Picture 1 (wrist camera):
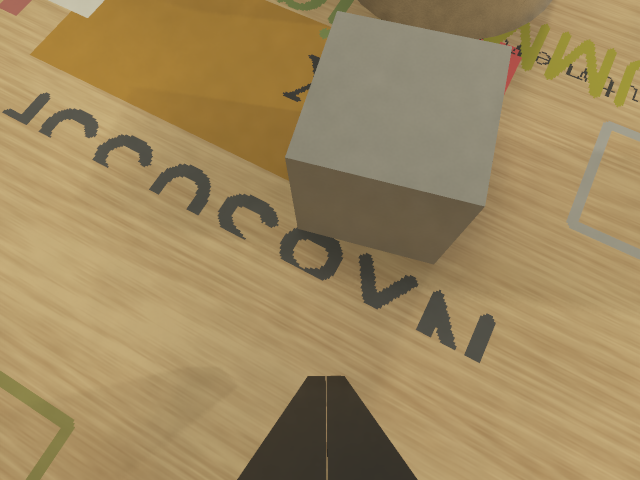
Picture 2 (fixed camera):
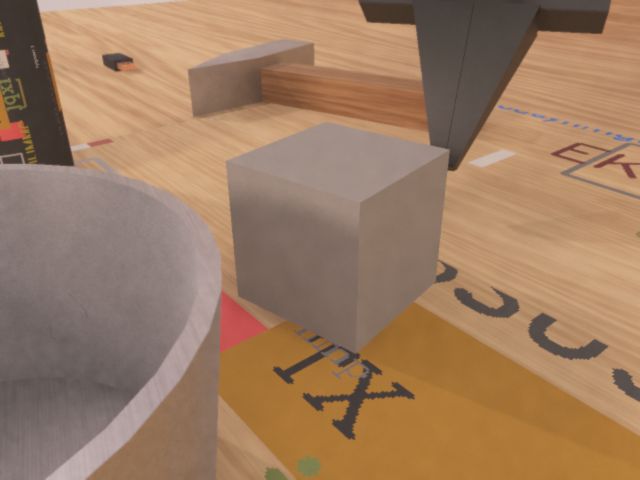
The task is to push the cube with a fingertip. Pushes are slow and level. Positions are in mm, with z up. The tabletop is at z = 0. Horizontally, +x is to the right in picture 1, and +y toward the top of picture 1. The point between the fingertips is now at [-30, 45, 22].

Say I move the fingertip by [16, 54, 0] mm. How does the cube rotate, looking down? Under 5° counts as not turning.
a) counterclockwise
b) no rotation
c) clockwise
b
